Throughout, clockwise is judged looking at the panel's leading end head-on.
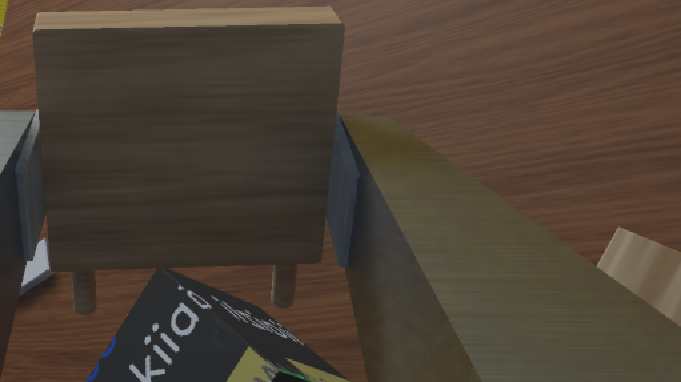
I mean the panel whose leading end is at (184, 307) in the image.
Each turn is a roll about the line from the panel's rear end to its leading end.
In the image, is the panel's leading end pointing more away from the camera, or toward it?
away

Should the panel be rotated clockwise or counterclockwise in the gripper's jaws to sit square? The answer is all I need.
counterclockwise

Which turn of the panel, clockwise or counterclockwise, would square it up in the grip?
counterclockwise
